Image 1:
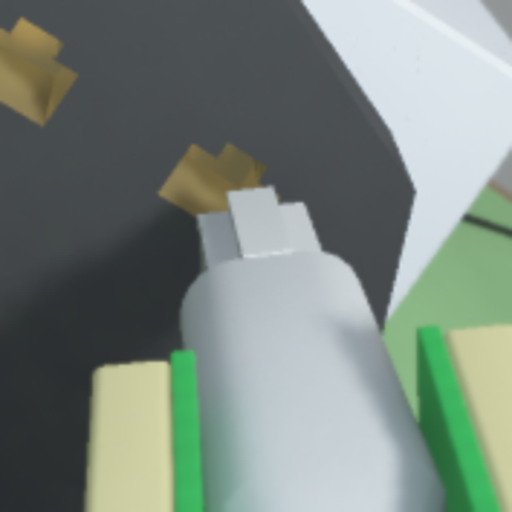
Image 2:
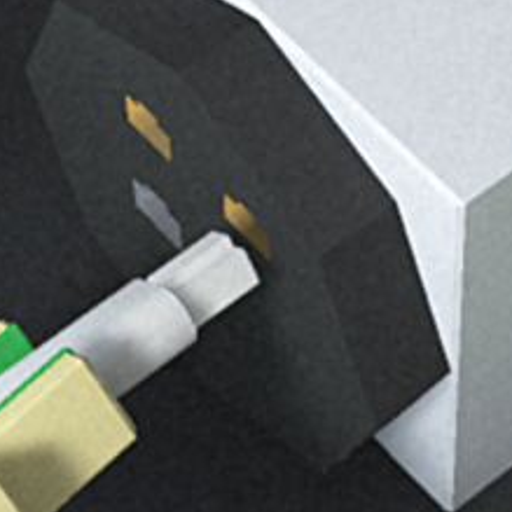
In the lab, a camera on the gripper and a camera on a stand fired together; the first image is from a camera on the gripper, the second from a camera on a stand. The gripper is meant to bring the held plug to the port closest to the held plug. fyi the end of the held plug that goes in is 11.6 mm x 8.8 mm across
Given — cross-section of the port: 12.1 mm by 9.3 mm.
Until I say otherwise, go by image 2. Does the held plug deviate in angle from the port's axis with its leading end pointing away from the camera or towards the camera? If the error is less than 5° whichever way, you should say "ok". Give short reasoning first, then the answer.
If it were straight, the held plug would be seen about 71° from end-on
It's seen about 68° from end-on
Its tail end leans 71 - 68 = 3° towards the camera, so its leading end points away from the camera
Answer: ok
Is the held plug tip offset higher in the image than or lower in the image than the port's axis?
lower
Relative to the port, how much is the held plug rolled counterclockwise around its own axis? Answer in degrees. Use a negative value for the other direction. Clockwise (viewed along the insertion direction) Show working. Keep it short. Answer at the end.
Across its leading end, its midline runs from [223, 238] to [244, 281]
Matched to the port, that would run from [234, 244] to [234, 274]
So it's rolled about 37° counterclockwise
Answer: 37
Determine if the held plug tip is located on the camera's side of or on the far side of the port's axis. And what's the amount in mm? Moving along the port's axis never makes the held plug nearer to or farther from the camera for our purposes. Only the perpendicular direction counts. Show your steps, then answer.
Image 2: leading end at [234, 260], port at [246, 227]
Image 1: leading end at [252, 235], port at [219, 195]
Let g be the gap along the axis, d the offset away from image 2's camera, and s the offset downward in image 2
s ≈ 3.3 mm
In image 2 it looks 4.9 mm out along the axis: 0.94 g + 0.33 d = 4.9
In image 1 it looks 3.2 mm across the axis (right is positive): -0.92 d + 0.4 s = 3.2
Solving: g = 5.9 mm, d = -2.0 mm
Answer: camera's side, 2.0 mm
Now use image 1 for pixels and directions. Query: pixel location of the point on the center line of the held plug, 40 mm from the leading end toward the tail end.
[315, 470]
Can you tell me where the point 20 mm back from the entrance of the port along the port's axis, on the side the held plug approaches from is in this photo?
[227, 287]
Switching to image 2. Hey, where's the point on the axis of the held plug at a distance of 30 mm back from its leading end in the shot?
[97, 359]
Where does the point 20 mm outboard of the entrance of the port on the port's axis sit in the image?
[154, 291]
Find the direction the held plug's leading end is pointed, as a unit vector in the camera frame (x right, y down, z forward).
[0.74, -0.51, 0.44]
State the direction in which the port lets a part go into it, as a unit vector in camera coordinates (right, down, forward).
[0.77, -0.52, 0.38]
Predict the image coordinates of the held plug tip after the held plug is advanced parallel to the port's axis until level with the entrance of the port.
[261, 241]
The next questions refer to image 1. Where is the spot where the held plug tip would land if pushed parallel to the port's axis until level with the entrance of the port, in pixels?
[249, 210]
